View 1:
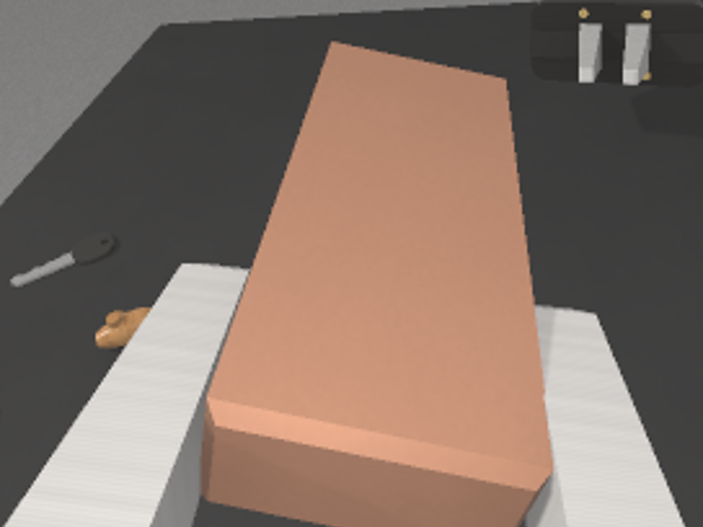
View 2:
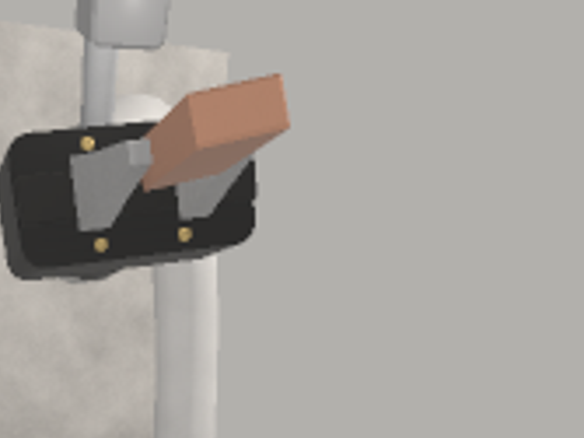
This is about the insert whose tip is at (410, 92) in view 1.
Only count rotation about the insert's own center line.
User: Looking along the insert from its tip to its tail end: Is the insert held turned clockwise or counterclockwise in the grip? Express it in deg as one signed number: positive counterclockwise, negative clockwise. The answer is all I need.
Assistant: 6

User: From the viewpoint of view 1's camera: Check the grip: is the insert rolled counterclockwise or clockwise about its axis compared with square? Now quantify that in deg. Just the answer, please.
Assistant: Clockwise, 6°
